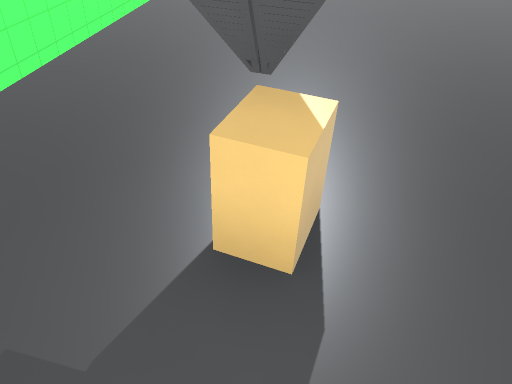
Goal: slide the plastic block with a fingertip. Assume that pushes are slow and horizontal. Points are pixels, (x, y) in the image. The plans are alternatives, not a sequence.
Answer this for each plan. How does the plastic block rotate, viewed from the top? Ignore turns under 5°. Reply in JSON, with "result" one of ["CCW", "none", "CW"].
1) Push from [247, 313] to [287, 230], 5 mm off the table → {"result": "CCW"}
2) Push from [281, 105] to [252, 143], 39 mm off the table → {"result": "CCW"}
